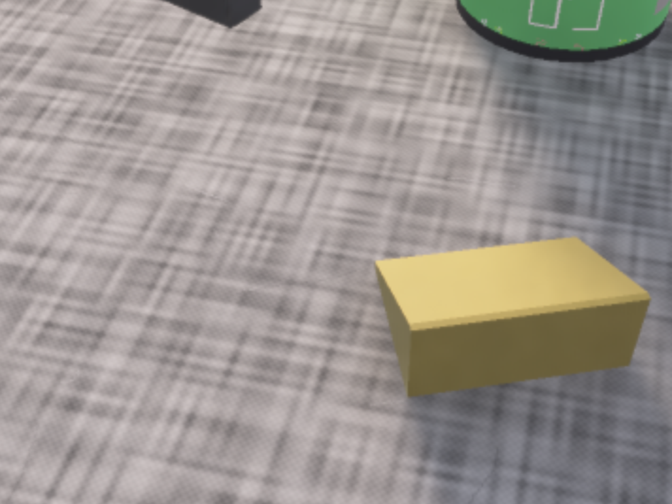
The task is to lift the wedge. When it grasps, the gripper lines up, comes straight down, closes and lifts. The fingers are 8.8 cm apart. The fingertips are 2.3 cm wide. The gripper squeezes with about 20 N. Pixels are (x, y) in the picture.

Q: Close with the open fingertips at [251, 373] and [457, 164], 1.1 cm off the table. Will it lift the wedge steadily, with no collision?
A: No
